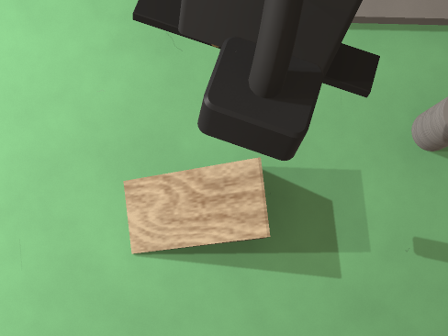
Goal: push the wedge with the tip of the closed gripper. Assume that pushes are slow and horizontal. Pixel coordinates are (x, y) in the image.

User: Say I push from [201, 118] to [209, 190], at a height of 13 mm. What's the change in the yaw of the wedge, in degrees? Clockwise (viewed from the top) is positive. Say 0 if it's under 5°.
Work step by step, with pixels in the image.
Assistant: In the image, it goes mostly down.
The center of mass is at [213, 206].
The push's line passes through the center of mass.
Pushing down, through the center of mass, slides it with almost no turn.
Answer: 0
